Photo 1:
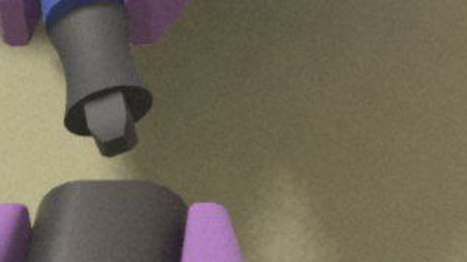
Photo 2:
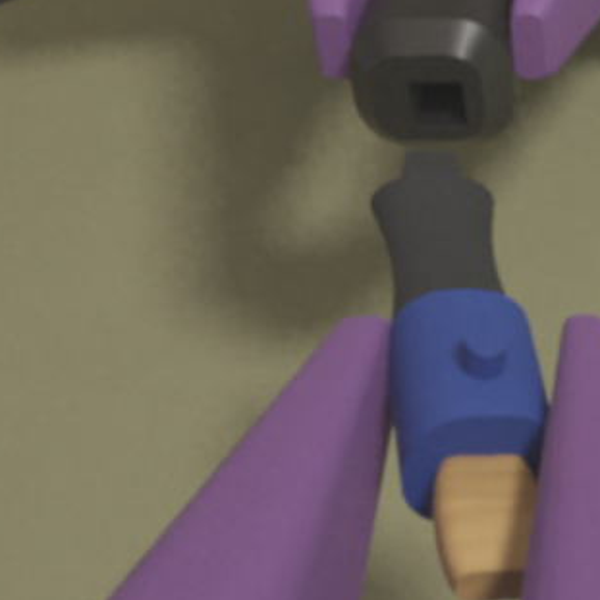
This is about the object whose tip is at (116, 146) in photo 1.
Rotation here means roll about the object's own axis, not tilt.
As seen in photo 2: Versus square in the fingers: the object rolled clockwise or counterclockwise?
clockwise

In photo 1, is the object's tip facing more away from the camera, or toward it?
toward

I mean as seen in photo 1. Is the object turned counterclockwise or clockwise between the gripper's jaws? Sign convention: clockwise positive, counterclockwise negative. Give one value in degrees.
-13

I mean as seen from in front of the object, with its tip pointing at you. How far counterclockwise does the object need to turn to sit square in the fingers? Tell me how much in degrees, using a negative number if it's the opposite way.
-13

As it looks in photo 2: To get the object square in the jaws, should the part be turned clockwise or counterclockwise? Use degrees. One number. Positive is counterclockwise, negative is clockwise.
13
